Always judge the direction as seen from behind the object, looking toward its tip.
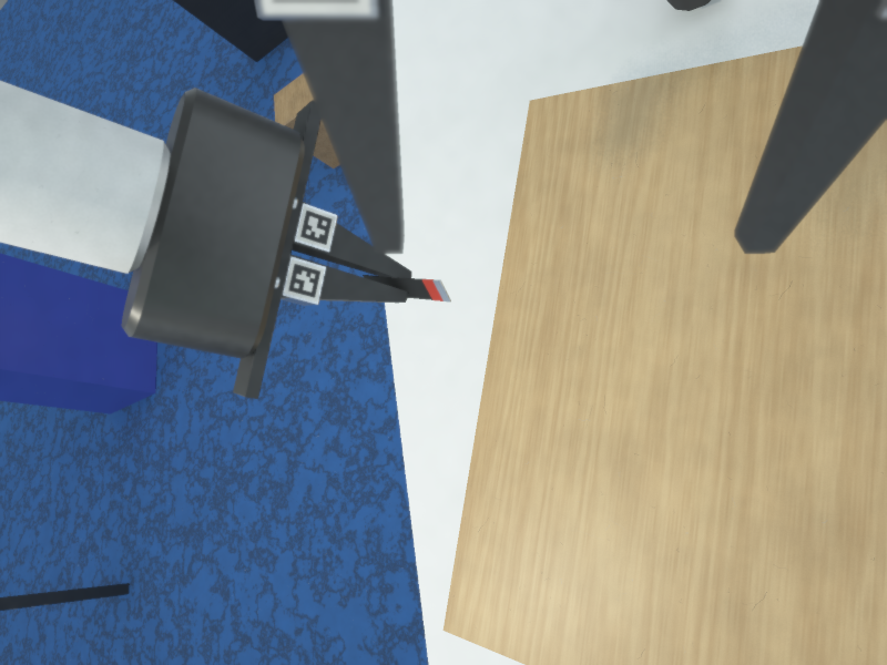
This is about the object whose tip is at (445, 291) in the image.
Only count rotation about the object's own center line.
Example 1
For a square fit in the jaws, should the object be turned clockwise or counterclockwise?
Clockwise
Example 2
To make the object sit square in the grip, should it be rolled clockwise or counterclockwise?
Clockwise
